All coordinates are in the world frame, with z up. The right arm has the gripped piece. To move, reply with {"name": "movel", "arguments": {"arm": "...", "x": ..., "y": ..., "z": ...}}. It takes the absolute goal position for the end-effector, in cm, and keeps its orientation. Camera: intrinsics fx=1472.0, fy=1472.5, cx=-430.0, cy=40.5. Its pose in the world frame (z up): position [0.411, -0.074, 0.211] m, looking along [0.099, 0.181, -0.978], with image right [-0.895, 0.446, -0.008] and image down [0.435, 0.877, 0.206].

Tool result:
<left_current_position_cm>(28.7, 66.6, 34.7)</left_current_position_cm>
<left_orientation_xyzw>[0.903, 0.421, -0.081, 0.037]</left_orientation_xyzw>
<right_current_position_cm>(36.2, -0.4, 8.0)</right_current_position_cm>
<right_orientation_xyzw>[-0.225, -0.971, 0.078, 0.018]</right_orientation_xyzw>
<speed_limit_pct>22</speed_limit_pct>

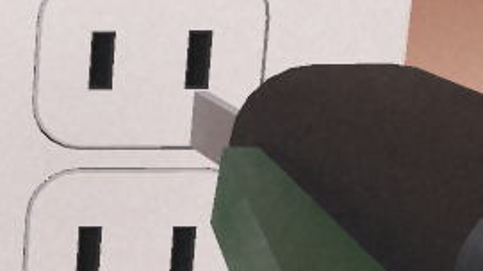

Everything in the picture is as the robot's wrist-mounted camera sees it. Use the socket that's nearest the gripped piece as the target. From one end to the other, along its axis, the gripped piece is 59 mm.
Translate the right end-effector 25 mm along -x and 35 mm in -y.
{"name": "movel", "arguments": {"arm": "right", "x": 33.7, "y": -3.9, "z": 8.0}}

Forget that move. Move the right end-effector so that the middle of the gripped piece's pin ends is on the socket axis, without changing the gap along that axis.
{"name": "movel", "arguments": {"arm": "right", "x": 36.2, "y": -0.4, "z": 8.0}}
